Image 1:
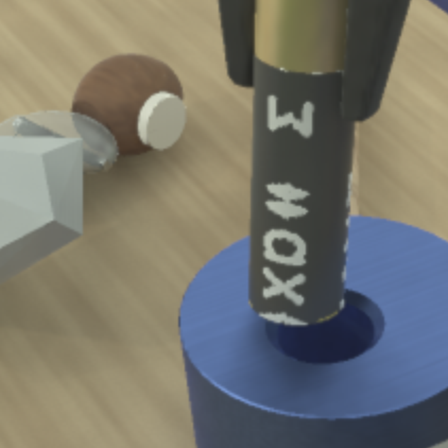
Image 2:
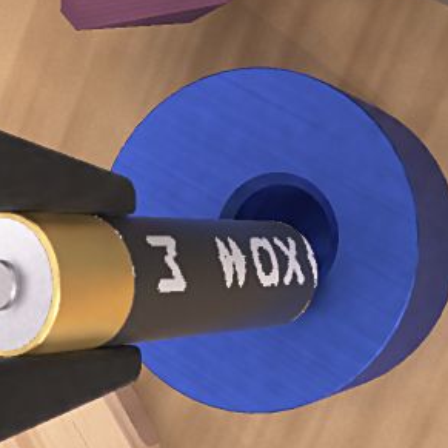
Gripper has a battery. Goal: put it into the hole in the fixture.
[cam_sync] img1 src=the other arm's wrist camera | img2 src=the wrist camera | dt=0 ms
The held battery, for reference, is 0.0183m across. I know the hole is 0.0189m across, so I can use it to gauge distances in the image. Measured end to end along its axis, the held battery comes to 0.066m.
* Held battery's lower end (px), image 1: [295, 301]
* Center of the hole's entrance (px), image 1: [325, 324]
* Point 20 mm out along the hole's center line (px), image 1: [320, 241]
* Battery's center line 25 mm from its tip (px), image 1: [301, 184]
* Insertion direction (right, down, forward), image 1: [-0.03, 0.75, 0.66]
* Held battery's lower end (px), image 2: [271, 274]
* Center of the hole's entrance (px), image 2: [275, 237]
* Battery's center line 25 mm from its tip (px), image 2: [188, 277]
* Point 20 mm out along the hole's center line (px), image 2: [232, 234]
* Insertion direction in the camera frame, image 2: [0.40, -0.03, 0.92]
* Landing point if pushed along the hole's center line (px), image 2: [277, 273]
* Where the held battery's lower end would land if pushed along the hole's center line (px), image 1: [296, 314]
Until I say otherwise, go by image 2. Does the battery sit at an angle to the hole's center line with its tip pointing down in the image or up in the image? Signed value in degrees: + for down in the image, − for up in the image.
-0.8
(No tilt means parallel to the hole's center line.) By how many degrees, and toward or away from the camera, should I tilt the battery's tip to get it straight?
10.7 degrees, away from the camera.
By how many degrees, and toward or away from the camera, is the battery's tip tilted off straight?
10.7 degrees, toward the camera.
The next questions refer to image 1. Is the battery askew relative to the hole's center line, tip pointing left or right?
Left
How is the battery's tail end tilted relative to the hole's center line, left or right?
Right
